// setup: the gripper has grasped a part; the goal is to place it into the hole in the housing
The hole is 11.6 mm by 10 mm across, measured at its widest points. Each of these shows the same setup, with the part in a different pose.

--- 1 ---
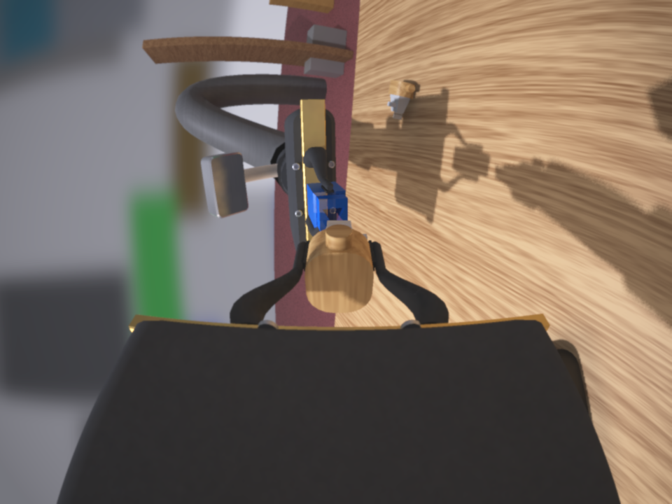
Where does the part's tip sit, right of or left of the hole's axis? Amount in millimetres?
0.1 mm right

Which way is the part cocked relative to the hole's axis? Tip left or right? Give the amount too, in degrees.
13° right

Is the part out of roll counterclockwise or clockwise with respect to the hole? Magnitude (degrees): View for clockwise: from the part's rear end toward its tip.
1° counterclockwise

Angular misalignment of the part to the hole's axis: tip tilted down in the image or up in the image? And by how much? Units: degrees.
10° up
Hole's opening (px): (333, 214)
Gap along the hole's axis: 11.1 mm

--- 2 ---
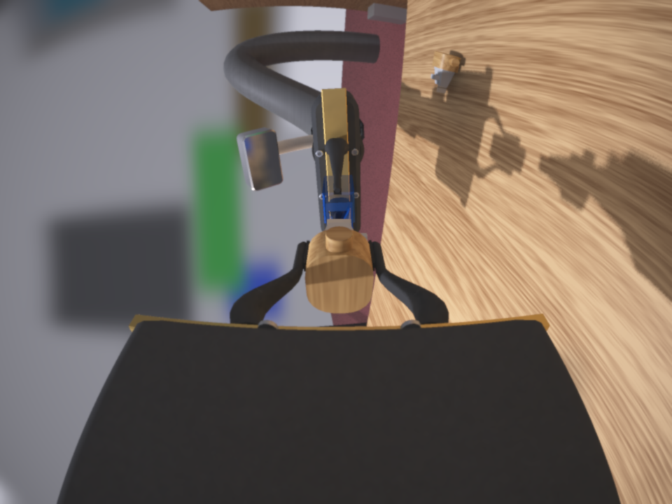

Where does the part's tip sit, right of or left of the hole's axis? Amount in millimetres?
0.0 mm

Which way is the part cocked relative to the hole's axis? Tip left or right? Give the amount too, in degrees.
0°

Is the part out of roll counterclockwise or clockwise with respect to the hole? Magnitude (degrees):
2° clockwise

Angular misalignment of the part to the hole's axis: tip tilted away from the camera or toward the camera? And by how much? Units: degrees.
0°
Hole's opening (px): (339, 216)
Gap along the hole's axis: 18.3 mm

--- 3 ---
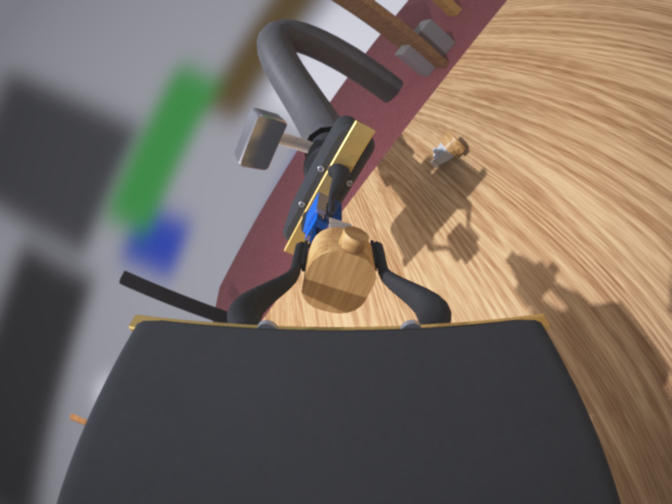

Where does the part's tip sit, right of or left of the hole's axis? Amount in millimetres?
8.7 mm right

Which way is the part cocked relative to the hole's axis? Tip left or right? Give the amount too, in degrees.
0°

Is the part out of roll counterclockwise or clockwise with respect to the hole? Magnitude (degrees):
10° counterclockwise

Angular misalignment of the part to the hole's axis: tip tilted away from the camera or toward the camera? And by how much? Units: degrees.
0°
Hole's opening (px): (321, 234)
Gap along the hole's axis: 29.6 mm

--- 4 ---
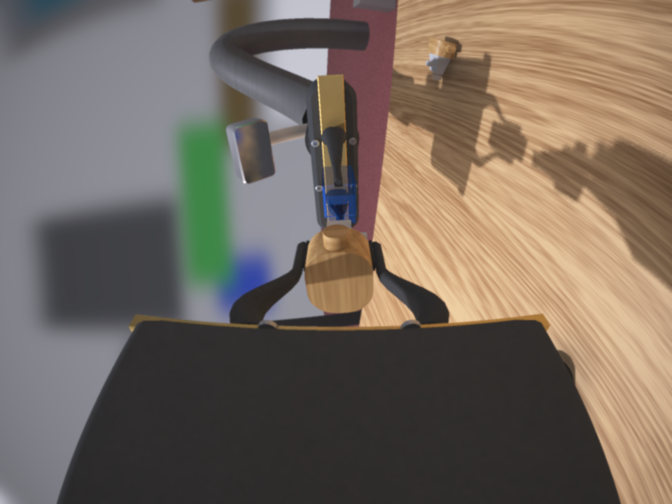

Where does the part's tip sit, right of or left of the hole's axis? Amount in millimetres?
1.6 mm left

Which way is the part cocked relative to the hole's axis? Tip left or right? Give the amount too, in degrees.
2° right

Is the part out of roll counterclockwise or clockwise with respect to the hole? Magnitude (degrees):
1° counterclockwise

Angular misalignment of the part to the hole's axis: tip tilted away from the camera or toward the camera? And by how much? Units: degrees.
4° away
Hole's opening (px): (340, 210)
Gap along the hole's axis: 12.4 mm

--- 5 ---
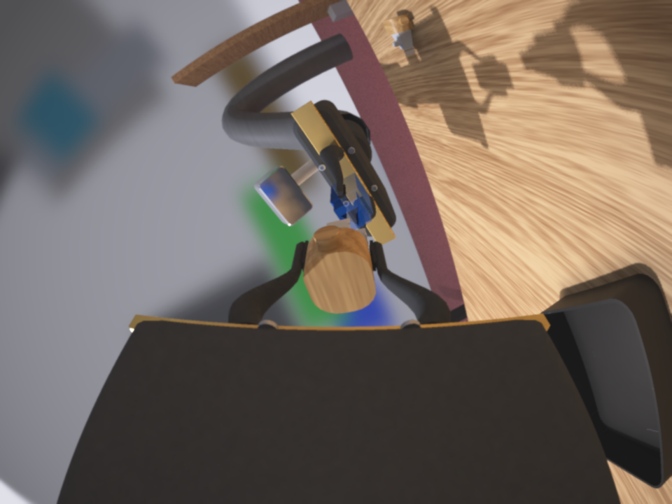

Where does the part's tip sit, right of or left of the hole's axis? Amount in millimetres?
6.9 mm left

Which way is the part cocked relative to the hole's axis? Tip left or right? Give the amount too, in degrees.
0°

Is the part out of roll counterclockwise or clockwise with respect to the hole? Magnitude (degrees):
17° clockwise

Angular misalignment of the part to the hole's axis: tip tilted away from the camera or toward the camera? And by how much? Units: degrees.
0°
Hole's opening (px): (352, 216)
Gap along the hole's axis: 21.1 mm
